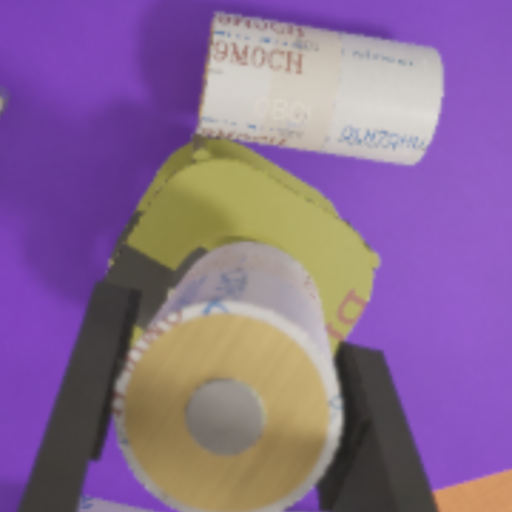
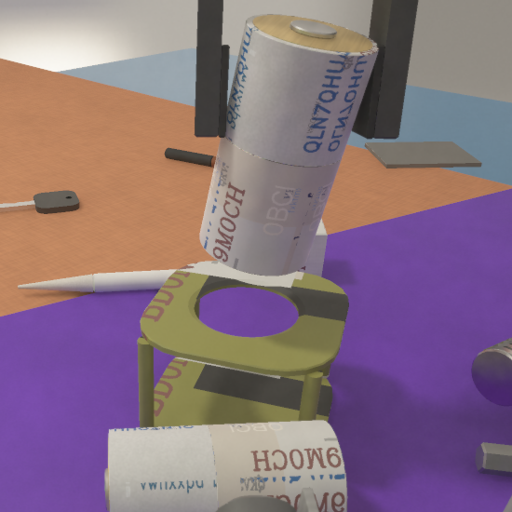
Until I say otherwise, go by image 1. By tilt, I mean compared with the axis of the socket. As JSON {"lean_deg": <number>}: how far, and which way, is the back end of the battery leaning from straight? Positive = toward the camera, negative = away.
{"lean_deg": 8.7}
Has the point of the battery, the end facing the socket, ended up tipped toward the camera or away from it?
Away from it
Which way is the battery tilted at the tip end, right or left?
Right
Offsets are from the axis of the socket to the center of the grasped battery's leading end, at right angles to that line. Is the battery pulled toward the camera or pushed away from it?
pulled
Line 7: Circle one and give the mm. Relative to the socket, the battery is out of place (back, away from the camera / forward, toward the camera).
Forward, toward the camera, 5 mm
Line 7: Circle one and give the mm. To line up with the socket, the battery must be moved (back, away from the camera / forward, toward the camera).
Back, away from the camera, 5 mm
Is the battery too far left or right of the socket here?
right
